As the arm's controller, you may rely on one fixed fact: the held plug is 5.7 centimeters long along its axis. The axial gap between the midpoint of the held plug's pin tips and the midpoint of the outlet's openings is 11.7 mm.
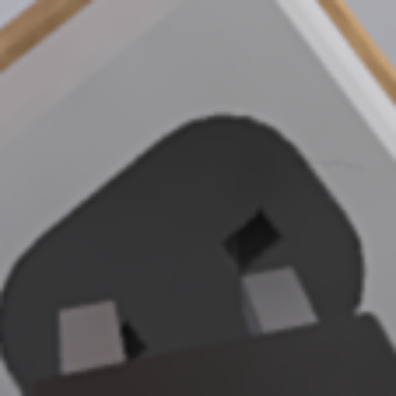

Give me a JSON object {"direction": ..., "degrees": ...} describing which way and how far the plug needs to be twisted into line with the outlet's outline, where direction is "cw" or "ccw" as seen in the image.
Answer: {"direction": "ccw", "degrees": 36}

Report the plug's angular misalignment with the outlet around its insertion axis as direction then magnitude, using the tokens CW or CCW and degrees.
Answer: CW 36

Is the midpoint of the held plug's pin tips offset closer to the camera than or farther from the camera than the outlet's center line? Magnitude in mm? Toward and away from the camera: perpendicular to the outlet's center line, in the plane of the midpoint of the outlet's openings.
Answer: closer, 6.9 mm

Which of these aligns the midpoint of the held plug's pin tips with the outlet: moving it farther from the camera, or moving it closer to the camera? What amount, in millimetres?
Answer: farther, 6.9 mm

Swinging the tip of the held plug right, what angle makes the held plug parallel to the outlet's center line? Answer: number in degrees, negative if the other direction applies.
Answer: 9

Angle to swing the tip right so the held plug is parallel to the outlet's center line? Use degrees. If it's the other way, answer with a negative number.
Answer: 9

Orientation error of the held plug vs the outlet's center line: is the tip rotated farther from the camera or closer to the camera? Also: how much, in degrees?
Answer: farther, 1°

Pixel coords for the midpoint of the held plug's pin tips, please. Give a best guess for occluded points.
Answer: (178, 303)

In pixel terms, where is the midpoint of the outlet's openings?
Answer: (184, 297)

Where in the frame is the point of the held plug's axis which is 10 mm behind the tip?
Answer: (194, 359)

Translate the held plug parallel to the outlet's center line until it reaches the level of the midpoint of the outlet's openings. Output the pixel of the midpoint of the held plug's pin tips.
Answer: (176, 244)

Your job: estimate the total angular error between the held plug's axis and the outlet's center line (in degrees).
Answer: 9°
